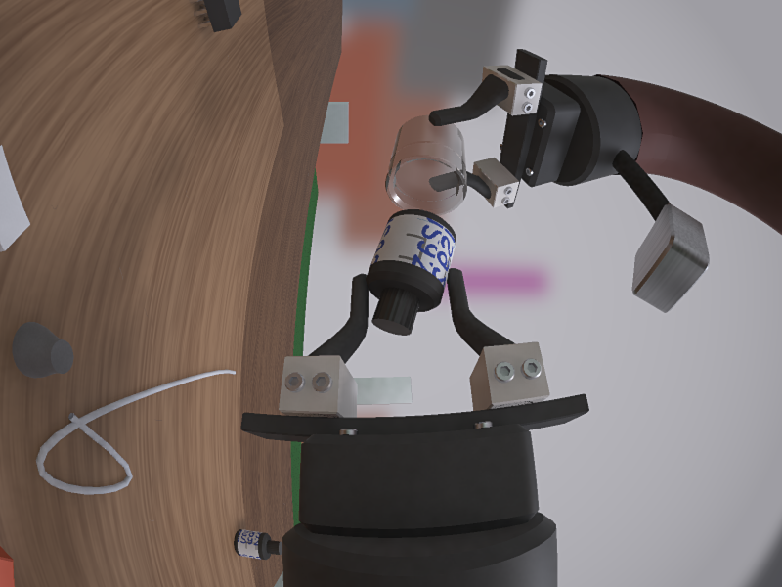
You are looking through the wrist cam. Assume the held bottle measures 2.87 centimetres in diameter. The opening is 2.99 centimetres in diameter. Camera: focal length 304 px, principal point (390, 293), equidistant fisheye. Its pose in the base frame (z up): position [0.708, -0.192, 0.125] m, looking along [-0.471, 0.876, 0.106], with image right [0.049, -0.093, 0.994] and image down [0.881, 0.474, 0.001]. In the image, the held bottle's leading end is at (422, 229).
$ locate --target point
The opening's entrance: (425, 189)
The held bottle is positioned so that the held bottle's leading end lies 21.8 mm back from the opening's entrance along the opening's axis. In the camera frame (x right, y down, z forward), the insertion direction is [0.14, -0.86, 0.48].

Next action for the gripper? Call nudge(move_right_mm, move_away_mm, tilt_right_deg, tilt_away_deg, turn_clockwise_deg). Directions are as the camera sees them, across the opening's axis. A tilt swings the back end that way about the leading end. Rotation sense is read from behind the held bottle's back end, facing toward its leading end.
nudge(-0.4, -3.3, 9, -5, 0)
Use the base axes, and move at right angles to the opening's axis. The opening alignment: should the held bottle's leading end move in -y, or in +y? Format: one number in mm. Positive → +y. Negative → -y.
-3
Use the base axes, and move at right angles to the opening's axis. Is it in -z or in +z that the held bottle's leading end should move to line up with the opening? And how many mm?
1 mm -z
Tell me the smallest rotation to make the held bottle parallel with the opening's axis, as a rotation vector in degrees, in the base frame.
[-1, -9, -6]
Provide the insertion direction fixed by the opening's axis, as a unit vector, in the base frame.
[-0.98, 0.00, 0.19]
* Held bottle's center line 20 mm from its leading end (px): (409, 270)
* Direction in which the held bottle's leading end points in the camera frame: [0.30, -0.87, 0.39]
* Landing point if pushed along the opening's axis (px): (426, 194)
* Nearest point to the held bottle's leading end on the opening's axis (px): (422, 224)
